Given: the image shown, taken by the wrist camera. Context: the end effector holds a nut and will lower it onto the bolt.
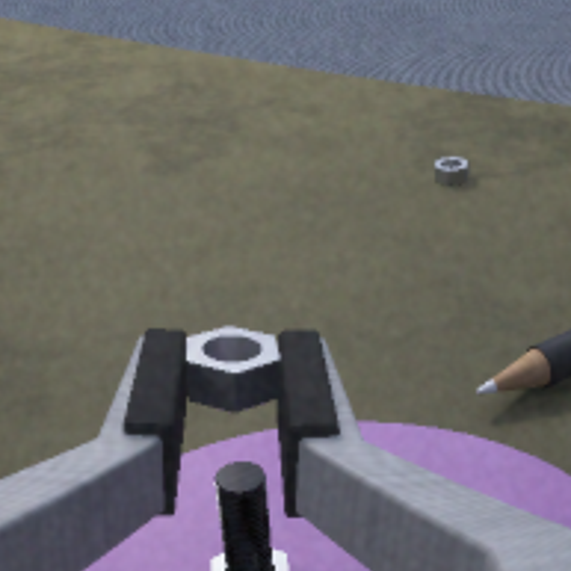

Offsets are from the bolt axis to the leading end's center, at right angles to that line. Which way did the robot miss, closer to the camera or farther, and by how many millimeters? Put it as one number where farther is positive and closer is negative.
+1.3 mm
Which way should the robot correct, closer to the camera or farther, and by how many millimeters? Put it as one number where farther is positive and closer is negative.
-1.3 mm
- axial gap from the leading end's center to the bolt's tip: 16.9 mm
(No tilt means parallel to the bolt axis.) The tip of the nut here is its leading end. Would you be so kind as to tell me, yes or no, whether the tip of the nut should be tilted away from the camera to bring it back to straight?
Yes
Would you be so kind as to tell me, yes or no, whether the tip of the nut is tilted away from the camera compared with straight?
No
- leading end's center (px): (231, 388)
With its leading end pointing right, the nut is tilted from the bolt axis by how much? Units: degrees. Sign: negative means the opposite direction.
-5
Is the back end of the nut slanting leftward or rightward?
It slants rightward.
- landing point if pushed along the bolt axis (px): (239, 470)
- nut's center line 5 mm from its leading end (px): (231, 359)
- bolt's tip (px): (239, 476)
